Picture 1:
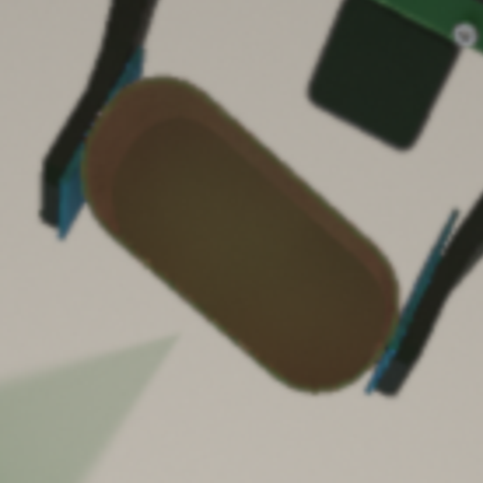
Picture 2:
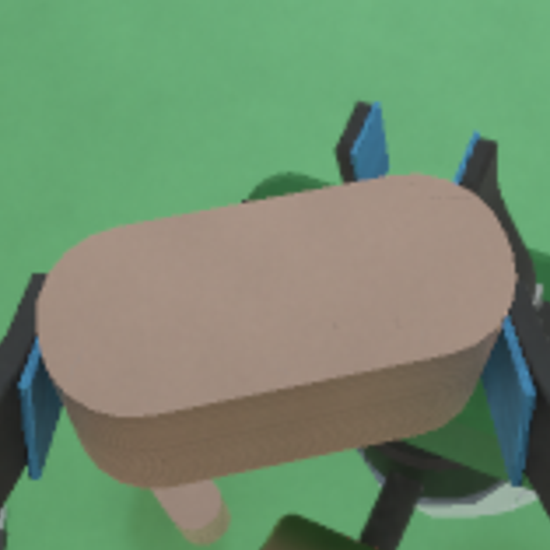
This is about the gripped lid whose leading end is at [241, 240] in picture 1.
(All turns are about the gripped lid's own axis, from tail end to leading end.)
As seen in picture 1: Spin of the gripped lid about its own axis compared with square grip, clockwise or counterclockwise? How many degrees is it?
clockwise, 13°
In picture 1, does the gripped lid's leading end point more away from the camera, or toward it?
toward
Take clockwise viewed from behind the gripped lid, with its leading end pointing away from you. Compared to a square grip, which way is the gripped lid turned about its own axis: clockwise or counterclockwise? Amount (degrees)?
counterclockwise, 13°
